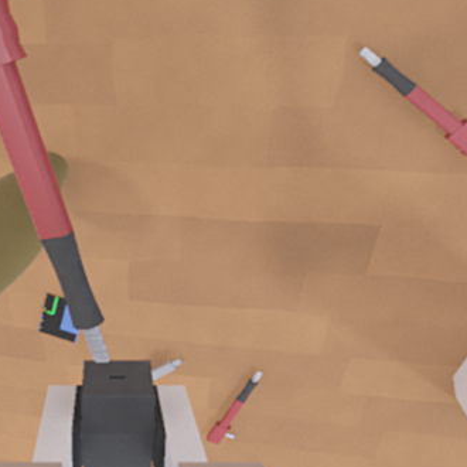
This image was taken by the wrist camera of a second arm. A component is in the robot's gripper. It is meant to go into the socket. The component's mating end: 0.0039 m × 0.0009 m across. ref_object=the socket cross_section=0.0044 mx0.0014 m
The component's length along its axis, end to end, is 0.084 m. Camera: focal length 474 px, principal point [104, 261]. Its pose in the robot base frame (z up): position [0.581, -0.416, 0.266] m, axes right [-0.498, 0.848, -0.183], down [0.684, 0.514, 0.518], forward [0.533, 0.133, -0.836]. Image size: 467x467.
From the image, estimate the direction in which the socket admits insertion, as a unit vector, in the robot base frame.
[0.84, 0.52, 0.12]
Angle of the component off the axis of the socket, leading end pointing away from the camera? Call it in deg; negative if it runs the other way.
0
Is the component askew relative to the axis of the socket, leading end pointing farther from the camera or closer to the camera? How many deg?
0 degrees
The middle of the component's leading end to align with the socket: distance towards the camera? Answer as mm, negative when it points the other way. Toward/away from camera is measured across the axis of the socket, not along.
-7.7
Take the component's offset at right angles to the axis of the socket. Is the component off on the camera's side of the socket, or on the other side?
the camera's side
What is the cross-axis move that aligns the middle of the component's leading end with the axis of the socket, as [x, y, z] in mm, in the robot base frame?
[-0.3, 2.4, -8.2]
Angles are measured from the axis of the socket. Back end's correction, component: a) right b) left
a
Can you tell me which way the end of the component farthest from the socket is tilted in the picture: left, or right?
Left
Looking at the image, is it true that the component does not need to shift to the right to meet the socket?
No
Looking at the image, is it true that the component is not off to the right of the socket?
Yes
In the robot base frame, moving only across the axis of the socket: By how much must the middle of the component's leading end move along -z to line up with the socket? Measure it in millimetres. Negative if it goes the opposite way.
8.2
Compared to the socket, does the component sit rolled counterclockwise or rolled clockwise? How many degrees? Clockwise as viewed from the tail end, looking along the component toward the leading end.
Can't tell exactly from this view: somewhere between 36 degrees clockwise and 4 degrees clockwise. I'd look again from closer, or from another side.
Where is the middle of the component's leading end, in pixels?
[102, 361]
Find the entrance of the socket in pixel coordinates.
[117, 376]
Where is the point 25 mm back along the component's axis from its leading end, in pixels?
[66, 262]
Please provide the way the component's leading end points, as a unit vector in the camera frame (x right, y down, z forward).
[0.29, 0.88, 0.39]
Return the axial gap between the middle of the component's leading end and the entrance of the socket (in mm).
10.3
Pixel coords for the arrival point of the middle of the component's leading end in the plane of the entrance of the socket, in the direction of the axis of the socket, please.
[102, 397]
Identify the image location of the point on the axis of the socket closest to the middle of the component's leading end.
[118, 341]
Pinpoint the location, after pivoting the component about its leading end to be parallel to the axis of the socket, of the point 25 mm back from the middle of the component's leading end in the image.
[102, 258]
